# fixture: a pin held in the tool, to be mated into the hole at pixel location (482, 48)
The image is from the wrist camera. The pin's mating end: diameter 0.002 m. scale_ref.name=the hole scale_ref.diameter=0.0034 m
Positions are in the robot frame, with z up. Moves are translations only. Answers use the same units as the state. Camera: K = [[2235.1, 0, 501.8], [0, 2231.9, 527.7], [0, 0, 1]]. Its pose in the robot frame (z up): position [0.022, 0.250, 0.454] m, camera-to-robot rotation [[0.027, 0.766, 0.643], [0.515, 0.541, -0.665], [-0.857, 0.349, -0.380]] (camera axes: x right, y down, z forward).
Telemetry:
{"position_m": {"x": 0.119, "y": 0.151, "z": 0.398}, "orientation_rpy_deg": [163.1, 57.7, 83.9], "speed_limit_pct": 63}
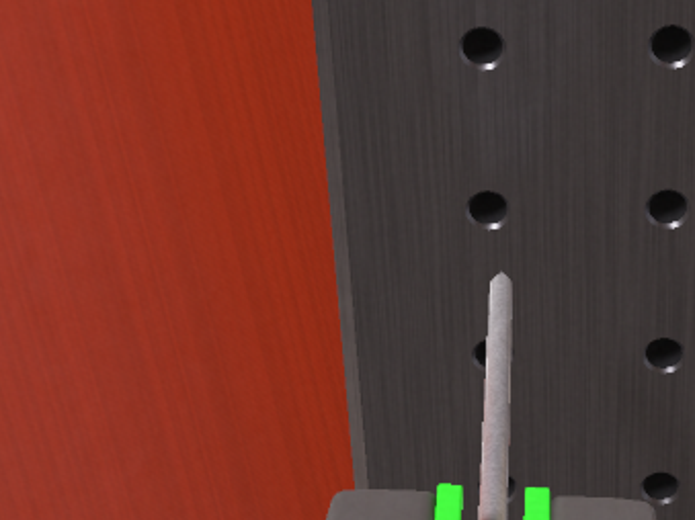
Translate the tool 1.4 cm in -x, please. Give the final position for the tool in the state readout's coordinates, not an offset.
{"x": 0.105, "y": 0.151, "z": 0.398}
